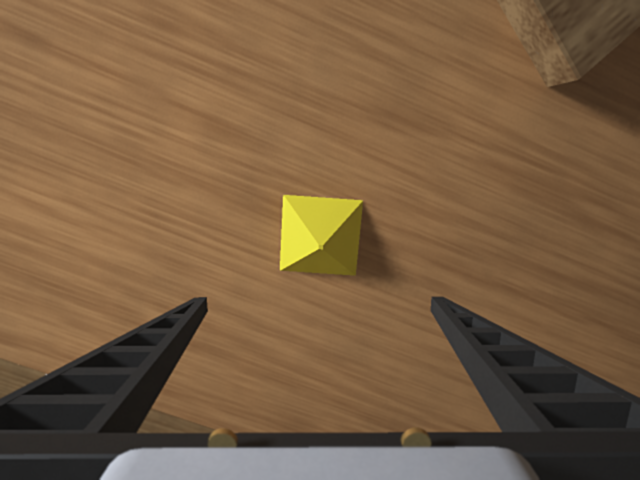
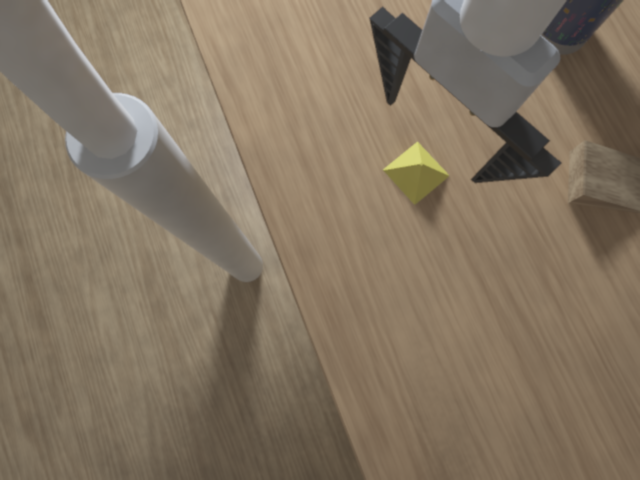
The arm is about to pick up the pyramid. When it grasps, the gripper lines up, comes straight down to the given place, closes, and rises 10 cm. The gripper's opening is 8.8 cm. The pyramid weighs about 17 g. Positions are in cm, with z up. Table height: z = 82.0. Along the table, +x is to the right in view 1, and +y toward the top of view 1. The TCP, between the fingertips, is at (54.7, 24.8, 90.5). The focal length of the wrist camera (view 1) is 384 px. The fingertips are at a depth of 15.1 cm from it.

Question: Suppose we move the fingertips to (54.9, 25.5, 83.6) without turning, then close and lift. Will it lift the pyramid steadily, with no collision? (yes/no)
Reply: no

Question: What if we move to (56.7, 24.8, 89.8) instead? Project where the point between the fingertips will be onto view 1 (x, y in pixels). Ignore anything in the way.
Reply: (369, 296)

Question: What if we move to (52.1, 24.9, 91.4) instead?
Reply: (251, 309)
